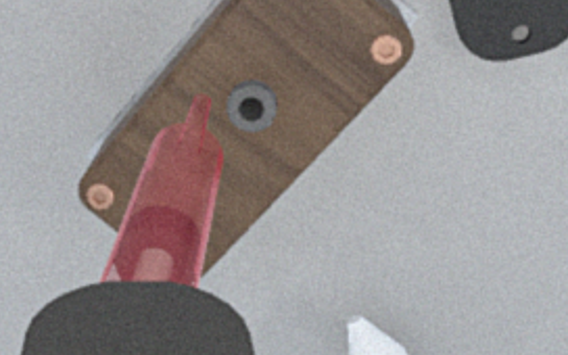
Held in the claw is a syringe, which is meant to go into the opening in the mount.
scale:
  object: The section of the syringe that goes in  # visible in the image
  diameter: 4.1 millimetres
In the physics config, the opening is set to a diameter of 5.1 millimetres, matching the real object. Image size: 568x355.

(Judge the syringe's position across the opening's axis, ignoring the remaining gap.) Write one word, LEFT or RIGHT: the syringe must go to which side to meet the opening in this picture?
RIGHT
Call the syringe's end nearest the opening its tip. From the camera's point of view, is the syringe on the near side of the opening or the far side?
The near side.
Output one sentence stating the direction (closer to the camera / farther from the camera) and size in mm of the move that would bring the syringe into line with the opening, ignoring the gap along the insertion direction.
Move it 2.2 mm farther from the camera.
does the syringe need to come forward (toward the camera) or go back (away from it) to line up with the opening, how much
back, 2.2 mm
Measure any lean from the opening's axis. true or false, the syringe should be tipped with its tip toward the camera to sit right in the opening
false
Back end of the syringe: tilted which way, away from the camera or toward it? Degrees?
Away from the camera, 4°
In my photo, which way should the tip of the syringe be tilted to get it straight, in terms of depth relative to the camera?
Away from the camera
